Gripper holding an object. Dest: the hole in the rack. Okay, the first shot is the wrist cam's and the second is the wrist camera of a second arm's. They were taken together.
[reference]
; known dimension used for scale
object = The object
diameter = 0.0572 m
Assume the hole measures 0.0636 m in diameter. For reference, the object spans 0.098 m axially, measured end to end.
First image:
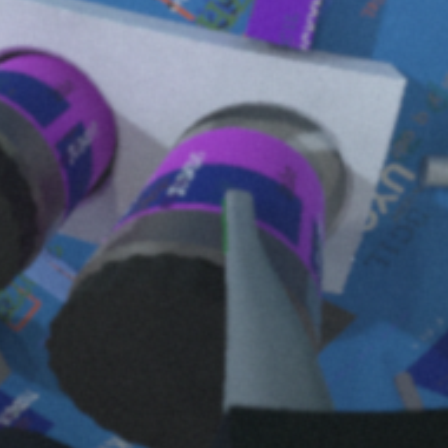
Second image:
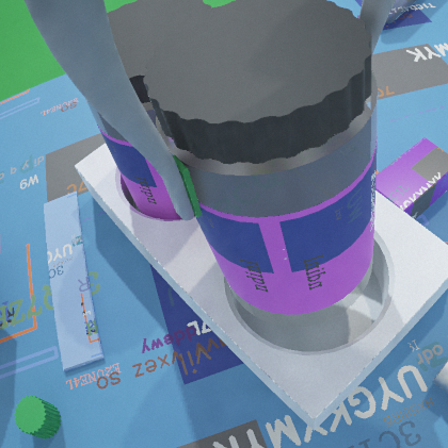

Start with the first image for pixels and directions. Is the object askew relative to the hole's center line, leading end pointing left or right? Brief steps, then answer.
Leading end at (242, 190)
50 mm back along its center line: (215, 266)
If it were straight, that would be at (232, 266)
The difference has a component of 17.4 px left
At about 3.74 px/mm, that's 17.4 / 3.74 = 4.7 mm
Its rear end leans asin(4.7 / 50) = 5° that way, so its leading end points right
=> right
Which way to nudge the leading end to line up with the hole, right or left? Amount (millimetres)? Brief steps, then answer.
Leading end at (242, 190), hole at (257, 189)
Gap along the axis ≈ 2.6 mm
Pushed straight in, it lands at (242, 187)
Its miss has a component of 15.1 px left
Scale that way ≈ 2.84 px/mm
Offset = 15.1 / 2.84 = 5.3 mm
=> right, 5.3 mm
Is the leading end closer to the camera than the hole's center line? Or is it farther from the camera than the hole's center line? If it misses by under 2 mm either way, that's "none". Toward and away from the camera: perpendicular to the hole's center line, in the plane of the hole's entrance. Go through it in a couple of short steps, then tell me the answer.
The first image: leading end at (242, 190), hole at (257, 189)
The second image: leading end at (299, 261), hole at (309, 272)
Let g be the gap along the axis, d the offset away from the first image's camera, and s the offset to the right in the first image
s ≈ -5.3 mm
In the first image it looks 0.6 mm out along the axis: 0.43 g + 0.9 d + 0.03 s = 0.6
In the second image it looks 4.4 mm out along the axis: 0.46 g - 0.7 d - 0.55 s = 4.4
Solving: g = 2.6 mm, d = -0.4 mm
=> none
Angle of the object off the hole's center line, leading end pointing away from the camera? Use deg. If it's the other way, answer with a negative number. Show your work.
If it were straight, the object would be seen about 26° from end-on
It's seen about 27° from end-on
Its rear end leans 27 - 26 = 1° farther from the camera, so its leading end points closer to the camera
=> -1
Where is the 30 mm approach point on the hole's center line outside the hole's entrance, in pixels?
(255, 230)
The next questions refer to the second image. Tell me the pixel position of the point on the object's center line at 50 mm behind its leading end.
(281, 177)
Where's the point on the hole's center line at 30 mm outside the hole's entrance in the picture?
(308, 232)
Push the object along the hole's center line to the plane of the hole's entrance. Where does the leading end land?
(299, 264)
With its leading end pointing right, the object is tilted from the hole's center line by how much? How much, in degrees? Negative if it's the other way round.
+5
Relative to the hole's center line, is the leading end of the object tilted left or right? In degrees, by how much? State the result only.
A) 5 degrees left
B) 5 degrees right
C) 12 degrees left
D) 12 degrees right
B
